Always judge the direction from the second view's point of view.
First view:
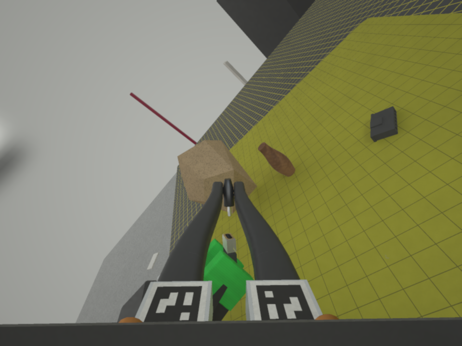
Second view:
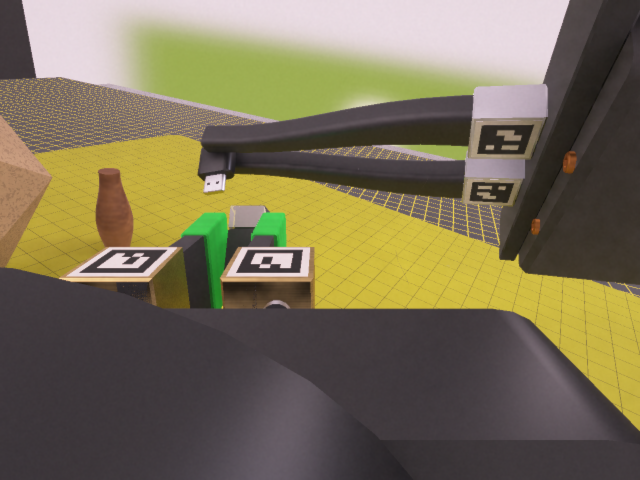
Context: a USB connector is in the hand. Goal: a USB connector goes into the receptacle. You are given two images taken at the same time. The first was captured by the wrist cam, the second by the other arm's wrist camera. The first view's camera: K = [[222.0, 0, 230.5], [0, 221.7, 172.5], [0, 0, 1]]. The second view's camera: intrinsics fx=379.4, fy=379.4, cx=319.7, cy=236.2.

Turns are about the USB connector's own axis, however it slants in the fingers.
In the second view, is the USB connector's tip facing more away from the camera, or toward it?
Toward
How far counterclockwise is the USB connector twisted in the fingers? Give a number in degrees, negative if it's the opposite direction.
0
